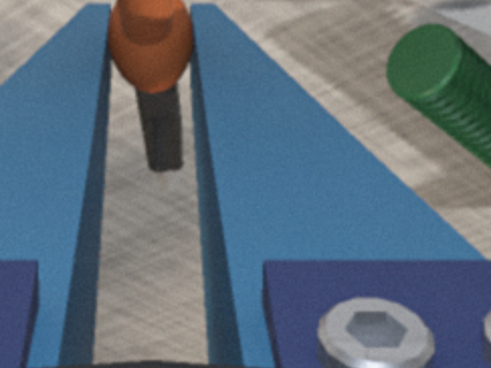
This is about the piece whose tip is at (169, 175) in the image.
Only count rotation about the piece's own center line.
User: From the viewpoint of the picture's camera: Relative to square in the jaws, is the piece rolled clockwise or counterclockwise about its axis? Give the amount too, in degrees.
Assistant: Counterclockwise, 1 degree

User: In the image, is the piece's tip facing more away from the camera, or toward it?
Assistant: Away
